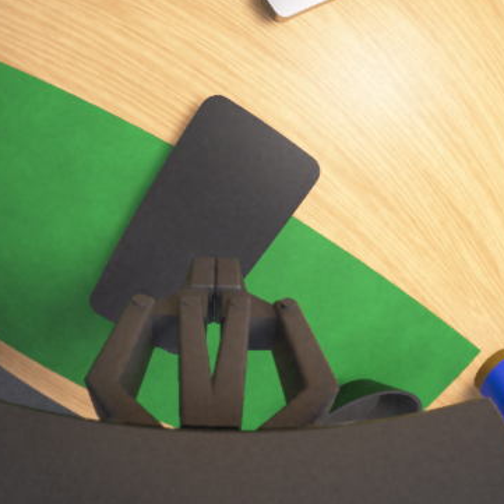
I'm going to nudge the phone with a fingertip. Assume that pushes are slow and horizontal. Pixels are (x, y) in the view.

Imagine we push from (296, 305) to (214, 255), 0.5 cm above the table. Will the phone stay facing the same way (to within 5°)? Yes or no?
Yes
